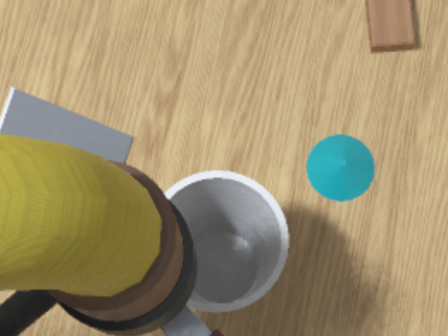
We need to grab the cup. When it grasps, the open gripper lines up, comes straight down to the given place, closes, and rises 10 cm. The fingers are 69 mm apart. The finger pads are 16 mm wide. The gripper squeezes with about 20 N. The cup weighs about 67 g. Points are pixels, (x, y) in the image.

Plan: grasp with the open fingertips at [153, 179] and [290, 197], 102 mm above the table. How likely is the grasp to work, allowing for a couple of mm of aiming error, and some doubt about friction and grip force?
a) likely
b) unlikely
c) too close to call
c
